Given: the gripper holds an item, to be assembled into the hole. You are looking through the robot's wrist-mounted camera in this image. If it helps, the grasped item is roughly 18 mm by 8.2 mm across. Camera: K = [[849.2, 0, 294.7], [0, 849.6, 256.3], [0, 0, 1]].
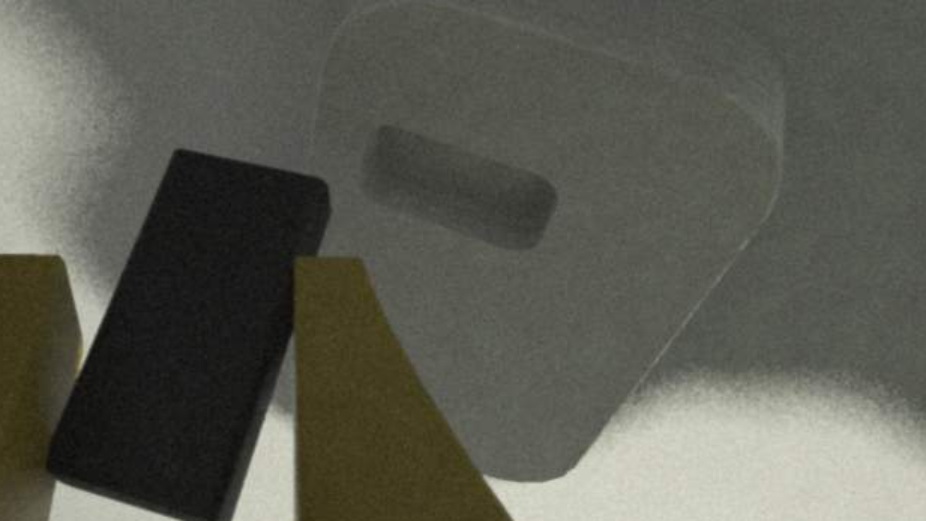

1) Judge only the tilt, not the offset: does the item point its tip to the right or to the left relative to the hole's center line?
left
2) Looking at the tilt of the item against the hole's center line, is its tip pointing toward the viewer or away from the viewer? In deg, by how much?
toward, 15 degrees
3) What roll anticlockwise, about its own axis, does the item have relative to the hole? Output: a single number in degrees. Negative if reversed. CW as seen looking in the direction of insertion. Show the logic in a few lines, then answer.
Across its tip, its midline runs from (179, 165) to (330, 197)
Matched to the hole, that would run from (177, 161) to (330, 201)
So it's rolled about 6° anticlockwise
Answer: +6
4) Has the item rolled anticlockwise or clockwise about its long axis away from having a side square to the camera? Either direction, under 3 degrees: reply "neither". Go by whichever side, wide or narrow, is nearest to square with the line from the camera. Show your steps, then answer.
Across its tip, its midline runs from (179, 165) to (330, 197)
Square to the camera, that would run from (177, 152) to (328, 209)
So it's rolled about 18° anticlockwise
Answer: anticlockwise
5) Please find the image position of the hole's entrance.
(453, 190)
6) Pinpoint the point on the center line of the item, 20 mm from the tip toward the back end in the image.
(192, 344)
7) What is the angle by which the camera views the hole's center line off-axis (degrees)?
43 degrees
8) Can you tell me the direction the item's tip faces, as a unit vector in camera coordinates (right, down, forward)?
[0.29, -0.87, 0.40]
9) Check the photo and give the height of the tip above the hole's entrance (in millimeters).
8.0 mm
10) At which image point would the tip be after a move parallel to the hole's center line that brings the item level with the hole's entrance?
(281, 138)
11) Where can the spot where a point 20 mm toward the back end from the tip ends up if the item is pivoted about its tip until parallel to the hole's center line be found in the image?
(168, 310)
